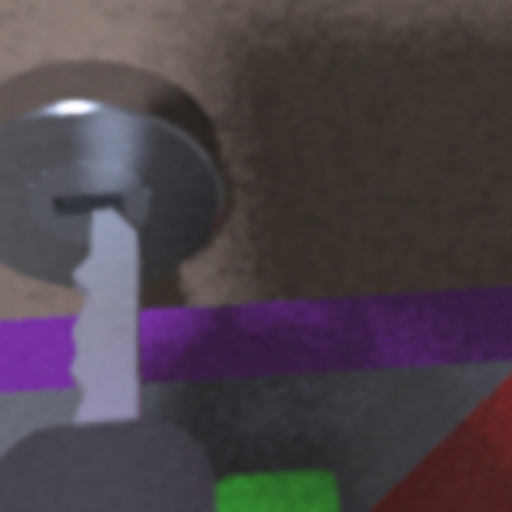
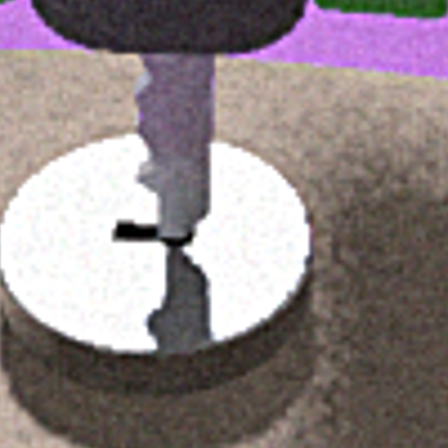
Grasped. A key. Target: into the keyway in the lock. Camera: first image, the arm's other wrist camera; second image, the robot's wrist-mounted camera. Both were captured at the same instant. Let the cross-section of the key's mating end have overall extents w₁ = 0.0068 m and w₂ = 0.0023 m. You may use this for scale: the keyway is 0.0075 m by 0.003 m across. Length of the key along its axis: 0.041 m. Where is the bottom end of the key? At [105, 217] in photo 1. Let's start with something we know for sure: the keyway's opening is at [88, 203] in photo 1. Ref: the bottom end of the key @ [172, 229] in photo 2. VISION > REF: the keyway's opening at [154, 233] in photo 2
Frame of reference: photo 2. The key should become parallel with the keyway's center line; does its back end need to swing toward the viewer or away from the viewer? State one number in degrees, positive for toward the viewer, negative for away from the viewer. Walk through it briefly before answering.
Leading end at [172, 229]
20 mm back along its center line: [169, 52]
If it were straight, that would be at [169, 52]
The difference has a component of 0.0 px away from the viewer
At about 7.57 px/mm, that's 0.0 / 7.57 = 0.0 mm
Its back end leans asin(0.0 / 20) = 0° that way
Answer: 0

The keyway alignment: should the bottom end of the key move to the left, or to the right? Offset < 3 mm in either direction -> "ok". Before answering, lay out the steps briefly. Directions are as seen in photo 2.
Leading end at [172, 229], keyway at [154, 233]
Gap along the axis ≈ 1.3 mm
Pushed straight in, it lands at [172, 239]
Its miss has a component of 18.0 px to the right
Scale that way ≈ 11.39 px/mm
Offset = 18.0 / 11.39 = 1.6 mm
Answer: ok

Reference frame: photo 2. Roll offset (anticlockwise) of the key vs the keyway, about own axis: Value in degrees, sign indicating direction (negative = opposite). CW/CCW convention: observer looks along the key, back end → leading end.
2

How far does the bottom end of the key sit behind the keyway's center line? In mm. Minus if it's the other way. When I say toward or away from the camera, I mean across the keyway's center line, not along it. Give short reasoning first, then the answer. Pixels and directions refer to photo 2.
Photo 2: leading end at [172, 229], keyway at [154, 233]
Photo 1: leading end at [105, 217], keyway at [88, 203]
Let g be the gap along the axis, d the offset away from photo 2's camera, and s the offset to the right in photo 2
s ≈ 1.6 mm
In photo 2 it looks 0.3 mm out along the axis: 0.7 g + 0.71 d - 0.01 s = 0.3
In photo 1 it looks 1.2 mm out along the axis: 0.79 g - 0.58 d - 0.17 s = 1.2
Solving: g = 1.3 mm, d = -0.8 mm
Answer: -0.8

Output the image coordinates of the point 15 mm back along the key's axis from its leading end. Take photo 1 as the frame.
[102, 363]

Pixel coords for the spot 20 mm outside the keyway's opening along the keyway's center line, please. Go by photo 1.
[82, 402]

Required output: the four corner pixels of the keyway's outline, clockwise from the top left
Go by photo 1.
[51, 196], [122, 191], [125, 210], [55, 215]

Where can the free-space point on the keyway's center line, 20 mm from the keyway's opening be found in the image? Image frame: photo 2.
[149, 59]

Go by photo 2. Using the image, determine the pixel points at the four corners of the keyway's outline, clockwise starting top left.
[114, 219], [198, 224], [194, 247], [110, 242]

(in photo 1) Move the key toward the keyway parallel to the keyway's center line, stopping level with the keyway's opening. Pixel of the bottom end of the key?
[105, 206]
